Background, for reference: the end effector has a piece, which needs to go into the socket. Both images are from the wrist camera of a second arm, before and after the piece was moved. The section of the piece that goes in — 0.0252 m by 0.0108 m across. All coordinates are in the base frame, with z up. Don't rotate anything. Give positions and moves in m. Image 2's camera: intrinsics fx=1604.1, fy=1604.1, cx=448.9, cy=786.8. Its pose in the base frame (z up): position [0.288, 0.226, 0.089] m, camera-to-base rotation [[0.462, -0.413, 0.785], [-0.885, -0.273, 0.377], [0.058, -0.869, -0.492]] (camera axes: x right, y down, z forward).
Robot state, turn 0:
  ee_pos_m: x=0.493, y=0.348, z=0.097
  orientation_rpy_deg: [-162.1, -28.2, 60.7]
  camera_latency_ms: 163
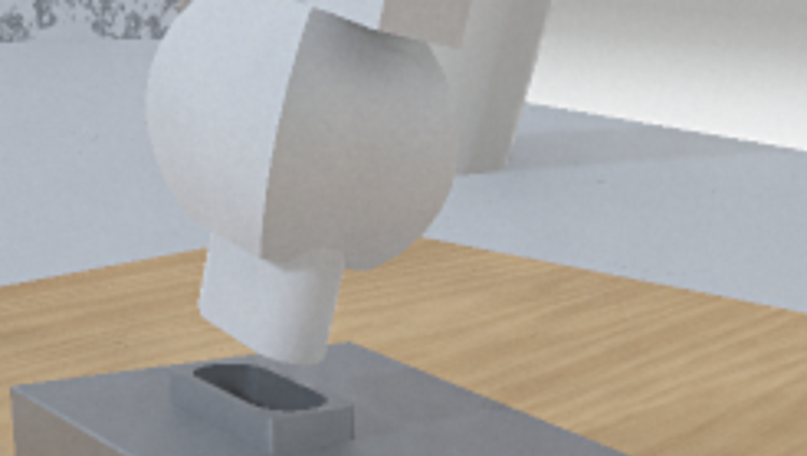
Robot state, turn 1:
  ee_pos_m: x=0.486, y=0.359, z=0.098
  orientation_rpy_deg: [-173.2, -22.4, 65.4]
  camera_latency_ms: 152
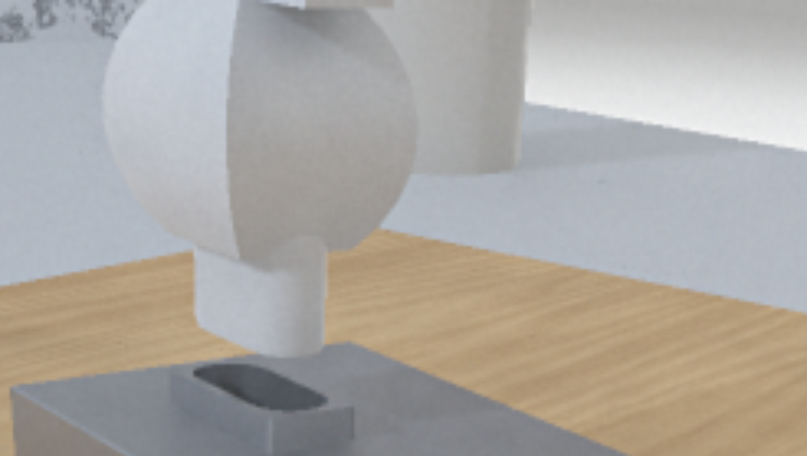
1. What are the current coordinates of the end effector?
x=0.486, y=0.359, z=0.098
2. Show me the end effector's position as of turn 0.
x=0.493, y=0.348, z=0.097
